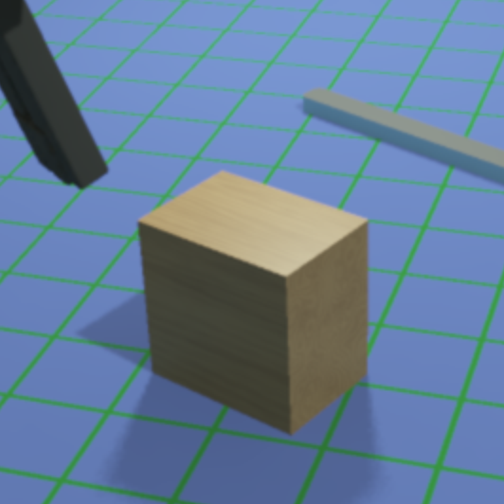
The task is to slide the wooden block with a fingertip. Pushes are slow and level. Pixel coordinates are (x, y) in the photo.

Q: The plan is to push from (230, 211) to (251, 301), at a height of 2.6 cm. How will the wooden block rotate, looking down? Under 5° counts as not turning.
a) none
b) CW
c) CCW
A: c
